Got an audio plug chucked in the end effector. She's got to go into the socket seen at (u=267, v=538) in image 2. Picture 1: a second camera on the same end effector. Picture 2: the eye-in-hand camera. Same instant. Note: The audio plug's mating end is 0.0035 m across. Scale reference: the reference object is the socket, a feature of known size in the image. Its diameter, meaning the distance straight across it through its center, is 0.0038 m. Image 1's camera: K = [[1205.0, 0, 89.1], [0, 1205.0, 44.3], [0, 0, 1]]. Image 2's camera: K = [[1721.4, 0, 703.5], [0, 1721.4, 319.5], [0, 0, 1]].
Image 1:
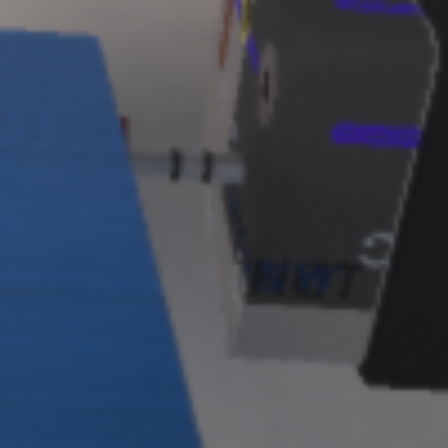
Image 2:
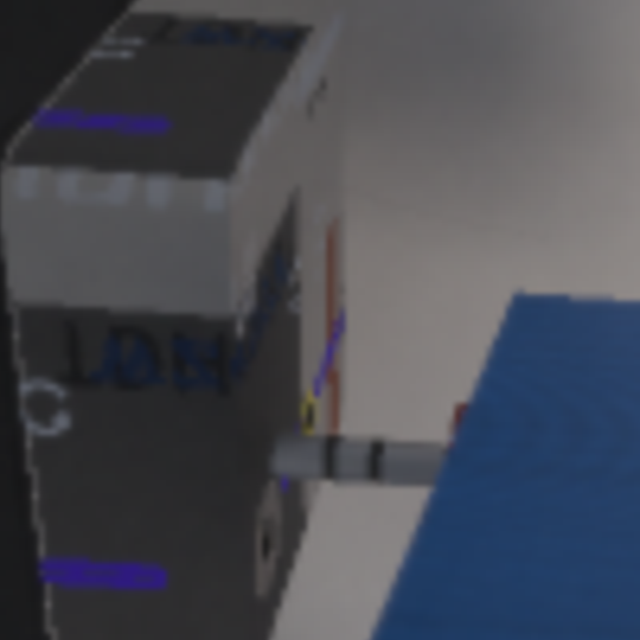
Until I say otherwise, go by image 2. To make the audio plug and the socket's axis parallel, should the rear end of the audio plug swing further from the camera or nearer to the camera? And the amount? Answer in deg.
0.0°
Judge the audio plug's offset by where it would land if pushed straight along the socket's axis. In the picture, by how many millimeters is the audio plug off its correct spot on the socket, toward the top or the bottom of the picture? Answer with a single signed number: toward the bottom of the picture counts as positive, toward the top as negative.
-7 mm
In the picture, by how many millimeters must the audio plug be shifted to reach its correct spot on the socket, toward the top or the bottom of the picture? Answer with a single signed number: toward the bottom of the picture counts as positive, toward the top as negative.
+7 mm
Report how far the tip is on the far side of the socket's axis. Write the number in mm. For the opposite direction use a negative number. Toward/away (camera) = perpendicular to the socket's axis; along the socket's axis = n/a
-7
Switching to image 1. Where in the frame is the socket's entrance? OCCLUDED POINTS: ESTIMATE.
(266, 85)
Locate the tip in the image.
(246, 169)
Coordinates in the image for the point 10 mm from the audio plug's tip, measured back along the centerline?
(158, 163)
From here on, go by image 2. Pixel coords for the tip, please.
(270, 454)
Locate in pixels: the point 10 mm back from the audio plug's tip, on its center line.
(401, 463)
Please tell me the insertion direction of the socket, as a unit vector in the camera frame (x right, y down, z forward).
[-1.00, -0.07, -0.05]
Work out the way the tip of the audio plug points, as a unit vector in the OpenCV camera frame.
[-1.00, -0.07, -0.05]
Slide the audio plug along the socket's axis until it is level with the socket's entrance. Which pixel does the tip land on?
(257, 453)
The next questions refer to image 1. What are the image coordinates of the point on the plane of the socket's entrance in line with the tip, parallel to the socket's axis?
(256, 170)
